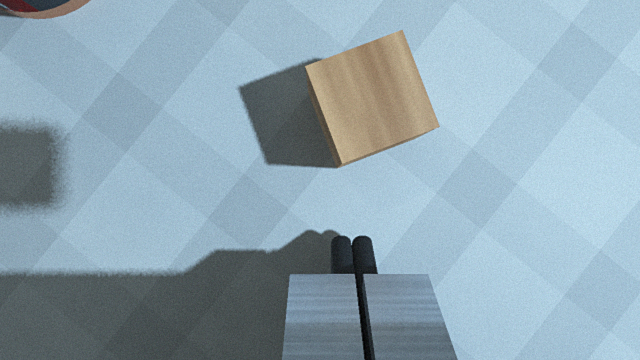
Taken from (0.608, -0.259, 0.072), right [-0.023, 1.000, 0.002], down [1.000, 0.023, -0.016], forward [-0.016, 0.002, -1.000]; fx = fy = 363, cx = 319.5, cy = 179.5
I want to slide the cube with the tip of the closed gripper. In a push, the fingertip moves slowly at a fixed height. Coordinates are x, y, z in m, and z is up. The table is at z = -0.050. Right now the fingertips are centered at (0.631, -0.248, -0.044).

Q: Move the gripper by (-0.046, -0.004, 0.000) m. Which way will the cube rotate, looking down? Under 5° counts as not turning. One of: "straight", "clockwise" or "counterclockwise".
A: clockwise

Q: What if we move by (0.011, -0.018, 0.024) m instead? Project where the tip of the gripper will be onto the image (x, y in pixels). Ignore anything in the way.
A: (284, 319)
